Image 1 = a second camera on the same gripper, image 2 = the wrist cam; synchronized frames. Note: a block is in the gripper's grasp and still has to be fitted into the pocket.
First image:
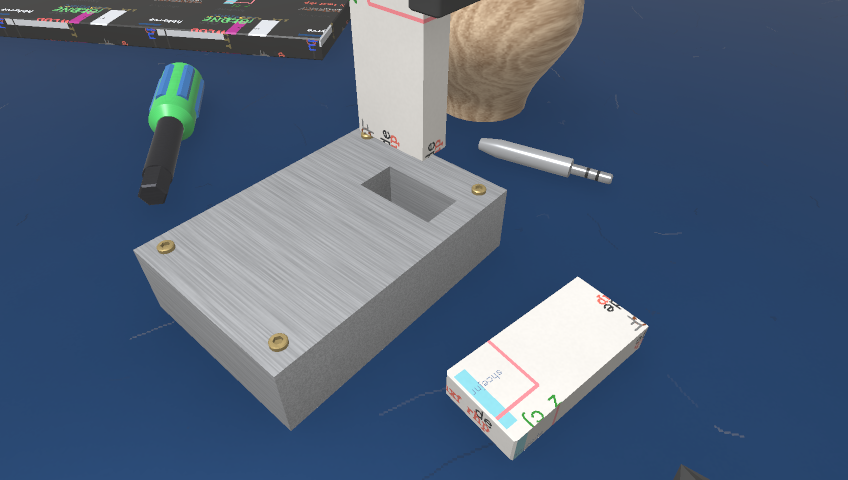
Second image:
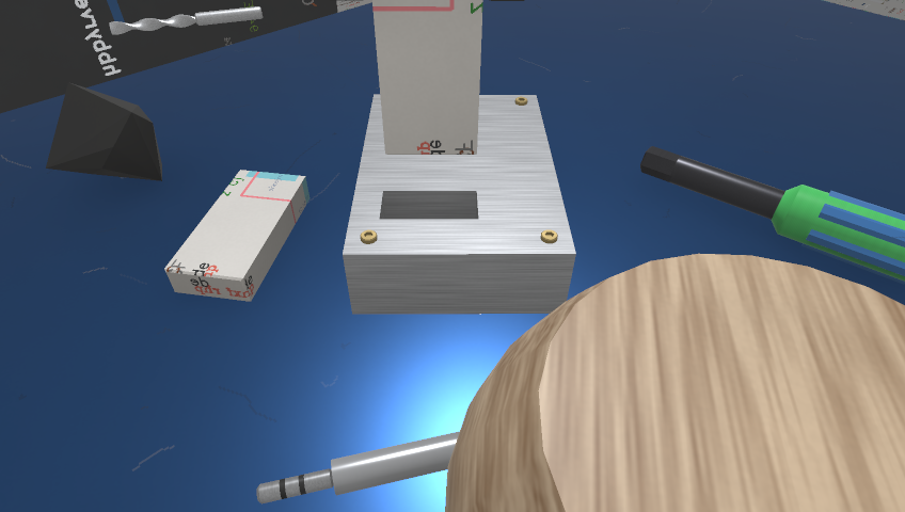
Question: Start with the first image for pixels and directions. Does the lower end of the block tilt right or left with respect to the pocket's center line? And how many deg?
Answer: 0°
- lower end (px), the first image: [401, 140]
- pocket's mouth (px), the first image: [407, 192]
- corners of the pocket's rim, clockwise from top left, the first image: [360, 184], [389, 166], [456, 200], [427, 222]
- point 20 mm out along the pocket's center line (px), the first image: [406, 127]
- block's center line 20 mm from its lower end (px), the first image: [399, 62]
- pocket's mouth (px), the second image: [429, 204]
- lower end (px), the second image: [431, 146]
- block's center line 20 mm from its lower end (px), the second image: [429, 64]
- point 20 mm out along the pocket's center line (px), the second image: [427, 134]
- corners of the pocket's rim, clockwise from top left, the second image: [383, 191], [476, 191], [478, 219], [379, 219]
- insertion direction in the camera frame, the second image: [-0.01, 0.74, 0.67]
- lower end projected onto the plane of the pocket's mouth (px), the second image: [432, 202]
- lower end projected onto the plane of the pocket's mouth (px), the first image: [403, 193]
